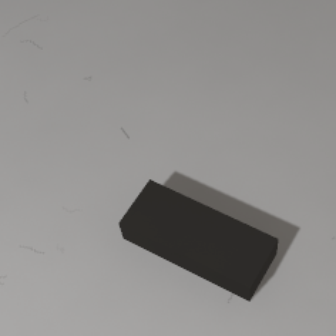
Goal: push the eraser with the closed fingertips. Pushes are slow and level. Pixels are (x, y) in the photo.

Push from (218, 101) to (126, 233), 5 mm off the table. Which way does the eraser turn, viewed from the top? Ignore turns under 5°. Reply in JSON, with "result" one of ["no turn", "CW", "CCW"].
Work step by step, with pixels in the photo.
In the photo, it goes mostly down.
The center of mass is at (198, 238).
The push's line passes left of the center of mass.
Pushing down, left of the center of mass, turns it counterclockwise.
Answer: {"result": "CCW"}
